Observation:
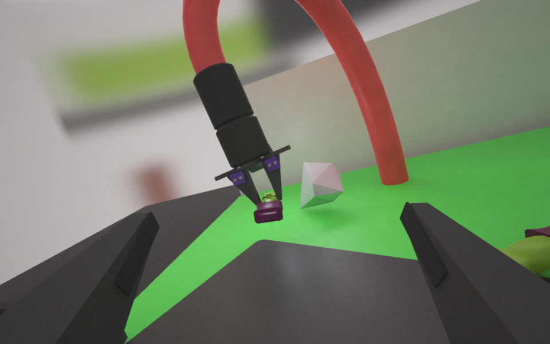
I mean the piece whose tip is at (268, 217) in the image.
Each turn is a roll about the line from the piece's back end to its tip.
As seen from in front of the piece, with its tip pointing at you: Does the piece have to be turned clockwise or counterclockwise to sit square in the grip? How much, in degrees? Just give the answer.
15 degrees counterclockwise

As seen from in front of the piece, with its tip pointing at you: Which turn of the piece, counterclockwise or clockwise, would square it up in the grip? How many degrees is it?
15 degrees counterclockwise

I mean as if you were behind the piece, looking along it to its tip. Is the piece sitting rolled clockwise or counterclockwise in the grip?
counterclockwise

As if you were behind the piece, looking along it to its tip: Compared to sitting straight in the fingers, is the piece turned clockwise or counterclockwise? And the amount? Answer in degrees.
15 degrees counterclockwise
